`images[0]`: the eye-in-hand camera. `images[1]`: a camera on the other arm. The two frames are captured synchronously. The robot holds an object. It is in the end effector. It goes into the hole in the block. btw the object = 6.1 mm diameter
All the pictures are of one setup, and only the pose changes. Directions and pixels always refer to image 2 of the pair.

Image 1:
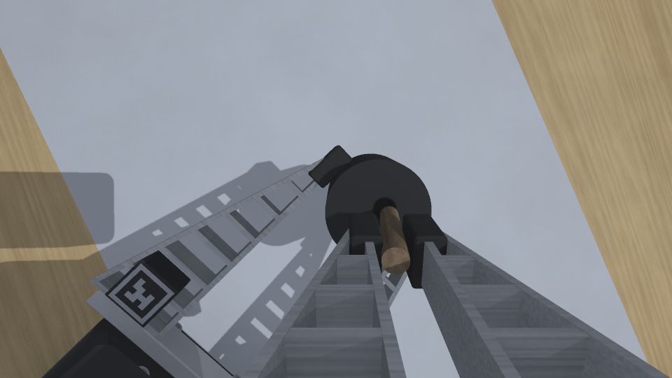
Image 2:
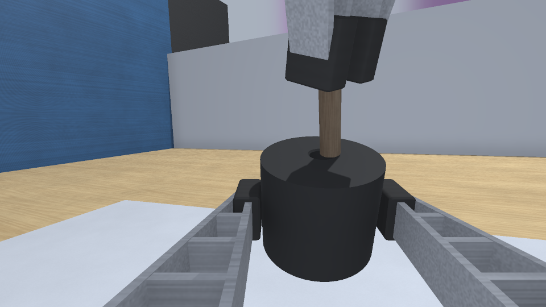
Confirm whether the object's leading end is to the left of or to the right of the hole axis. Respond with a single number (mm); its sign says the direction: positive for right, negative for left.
2.5
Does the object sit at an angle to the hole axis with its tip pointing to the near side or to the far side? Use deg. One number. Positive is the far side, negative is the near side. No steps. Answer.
5.2
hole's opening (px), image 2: (321, 154)

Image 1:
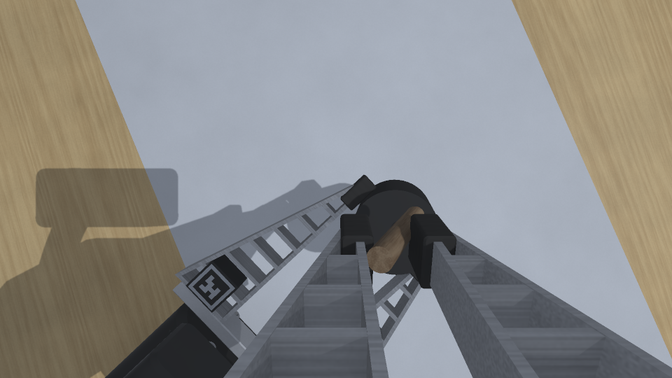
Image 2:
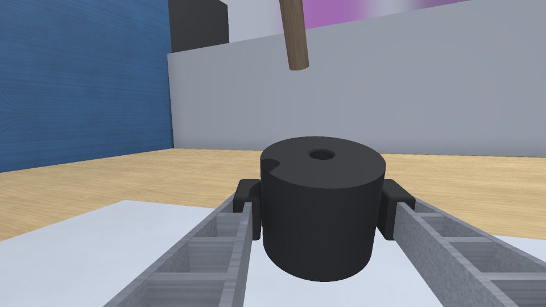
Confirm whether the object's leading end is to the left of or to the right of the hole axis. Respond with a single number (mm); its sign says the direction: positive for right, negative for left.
-7.7
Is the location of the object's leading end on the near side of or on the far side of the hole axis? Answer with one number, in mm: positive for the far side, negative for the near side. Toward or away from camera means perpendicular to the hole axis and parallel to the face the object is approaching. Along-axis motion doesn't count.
10.4
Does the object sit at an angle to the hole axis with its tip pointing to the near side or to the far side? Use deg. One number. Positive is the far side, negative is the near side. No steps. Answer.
11.6
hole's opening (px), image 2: (321, 154)

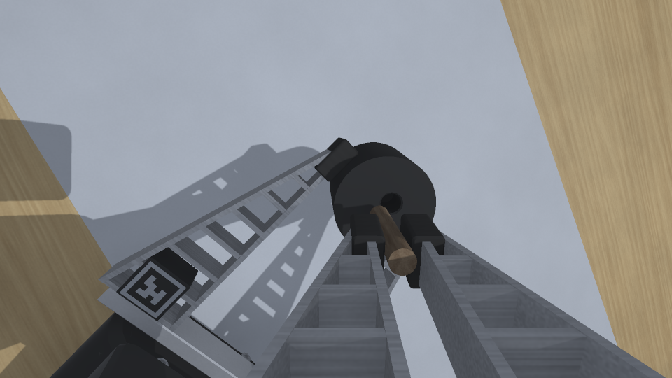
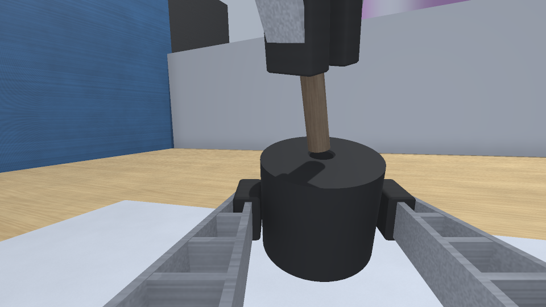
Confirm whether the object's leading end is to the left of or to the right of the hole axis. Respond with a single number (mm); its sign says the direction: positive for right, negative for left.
-0.8
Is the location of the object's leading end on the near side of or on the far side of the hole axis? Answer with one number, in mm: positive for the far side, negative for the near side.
-5.3
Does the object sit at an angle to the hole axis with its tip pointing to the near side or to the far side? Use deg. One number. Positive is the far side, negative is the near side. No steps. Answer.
-0.8
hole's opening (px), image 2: (321, 154)

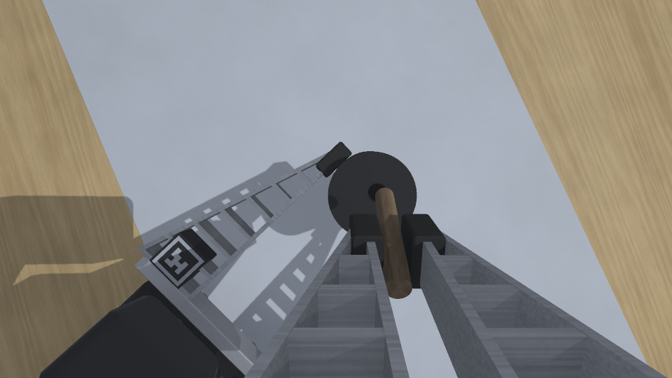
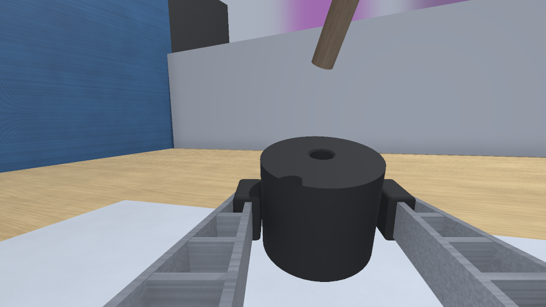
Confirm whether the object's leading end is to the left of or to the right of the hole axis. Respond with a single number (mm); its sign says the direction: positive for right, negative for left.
-1.3
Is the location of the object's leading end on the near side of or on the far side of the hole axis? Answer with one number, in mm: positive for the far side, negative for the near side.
2.0
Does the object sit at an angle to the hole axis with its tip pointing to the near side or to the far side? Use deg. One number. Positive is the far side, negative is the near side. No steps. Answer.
11.6
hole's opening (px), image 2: (321, 154)

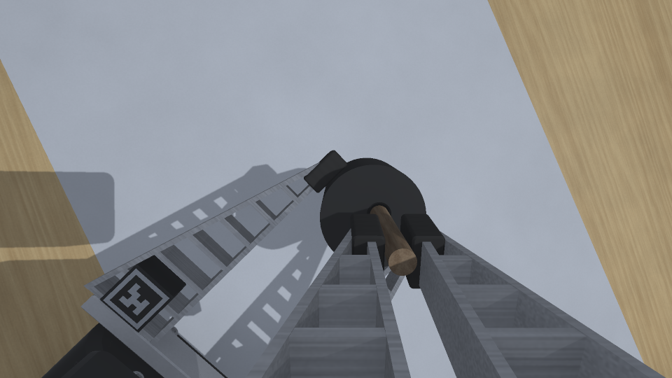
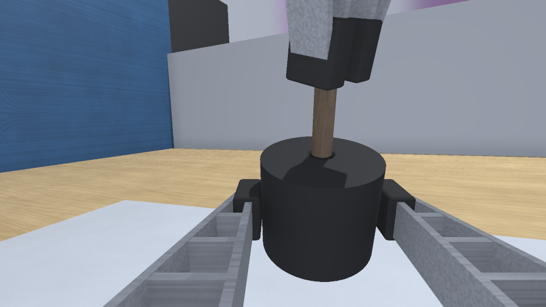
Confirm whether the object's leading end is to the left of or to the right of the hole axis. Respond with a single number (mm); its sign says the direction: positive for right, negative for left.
0.0
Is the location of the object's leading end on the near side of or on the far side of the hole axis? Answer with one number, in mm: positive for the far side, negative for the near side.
0.0
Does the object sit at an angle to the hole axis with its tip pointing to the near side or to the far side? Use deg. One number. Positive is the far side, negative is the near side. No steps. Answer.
0.0
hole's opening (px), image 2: (321, 154)
